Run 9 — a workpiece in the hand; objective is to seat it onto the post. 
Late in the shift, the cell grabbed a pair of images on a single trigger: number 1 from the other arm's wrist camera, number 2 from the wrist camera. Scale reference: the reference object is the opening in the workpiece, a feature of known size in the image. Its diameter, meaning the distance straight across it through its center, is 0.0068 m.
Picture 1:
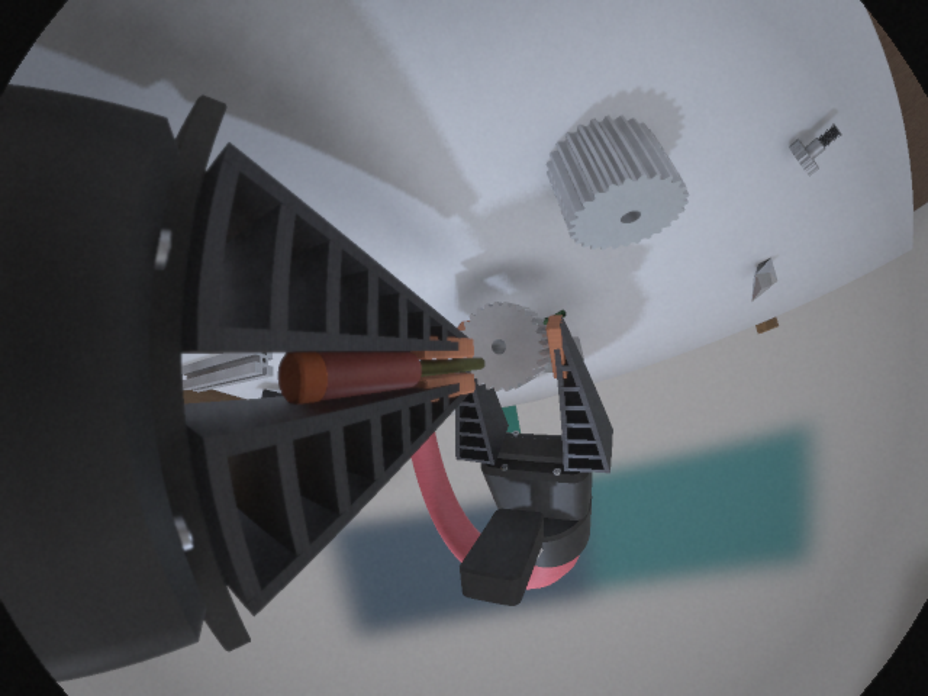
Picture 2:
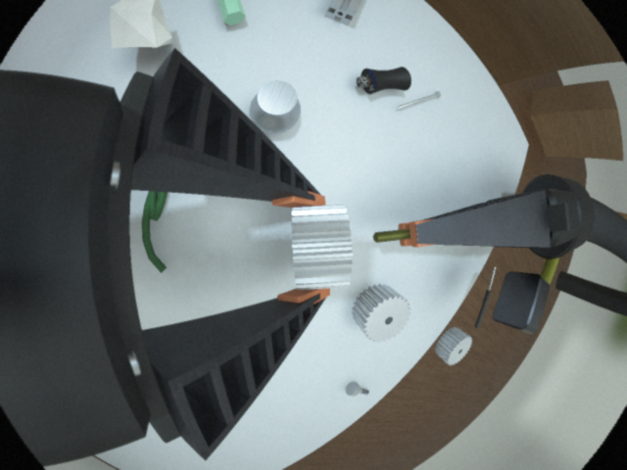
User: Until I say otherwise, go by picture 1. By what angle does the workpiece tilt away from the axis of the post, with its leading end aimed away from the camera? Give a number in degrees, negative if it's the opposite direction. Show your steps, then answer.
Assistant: Leading end at [498, 346]
20 mm back along its center line: [512, 344]
If it were straight, that would be at [514, 347]
The difference has a component of 1.7 px away from the camera
At about 1.91 px/mm, that's 1.7 / 1.91 = 0.9 mm
Its rear end leans asin(0.9 / 20) = 3° that way, so its leading end points towards the camera
Final answer: -3
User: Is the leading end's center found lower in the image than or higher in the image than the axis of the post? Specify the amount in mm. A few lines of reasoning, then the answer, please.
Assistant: Leading end at [498, 346], post at [480, 363]
Gap along the axis ≈ 13.1 mm
Pushed straight on, it lands at [486, 346]
Its miss has a component of 16.5 px up in the image
Scale that way ≈ 2.5 px/mm
Offset = 16.5 / 2.5 = 6.6 mm
Final answer: Higher, 6.6 mm
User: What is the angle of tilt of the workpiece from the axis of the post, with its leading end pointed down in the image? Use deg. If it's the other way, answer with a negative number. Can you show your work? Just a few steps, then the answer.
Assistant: Leading end at [498, 346]
20 mm back along its center line: [512, 344]
If it were straight, that would be at [514, 347]
The difference has a component of 2.4 px up in the image
At about 2.04 px/mm, that's 2.4 / 2.04 = 1.2 mm
Its rear end leans asin(1.2 / 20) = 3° that way, so its leading end points down in the image
Final answer: 3
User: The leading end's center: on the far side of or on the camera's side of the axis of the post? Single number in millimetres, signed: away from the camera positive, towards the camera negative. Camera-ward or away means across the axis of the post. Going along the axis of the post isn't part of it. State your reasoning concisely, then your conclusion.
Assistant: Picture 1: leading end at [498, 346], post at [480, 363]
Picture 2: leading end at [344, 245], post at [374, 237]
Let g be the gap along the axis, d the offset away from picture 1's camera, and s the offset downward in picture 1
s ≈ -6.6 mm
In picture 1 it looks 8.5 mm out along the axis: 0.44 g - 0.9 d - 0.05 s = 8.5
In picture 2 it looks 14.6 mm out along the axis: 0.94 g - 0.02 d - 0.34 s = 14.6
Solving: g = 13.1 mm, d = -2.7 mm
Final answer: -2.7
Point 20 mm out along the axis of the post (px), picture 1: [499, 361]
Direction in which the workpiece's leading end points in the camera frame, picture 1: [-0.44, 0.05, -0.90]
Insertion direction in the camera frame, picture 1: [-0.48, 0.00, -0.88]
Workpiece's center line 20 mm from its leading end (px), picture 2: [302, 248]
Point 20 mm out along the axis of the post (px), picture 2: [332, 242]
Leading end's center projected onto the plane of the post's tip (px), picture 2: [369, 242]
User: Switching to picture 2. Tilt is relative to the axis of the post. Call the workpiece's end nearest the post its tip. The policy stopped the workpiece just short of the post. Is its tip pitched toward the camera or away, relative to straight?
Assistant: Its tip is pitched toward the camera.
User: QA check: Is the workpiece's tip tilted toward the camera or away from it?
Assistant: The tip is tilted 3° toward the camera.
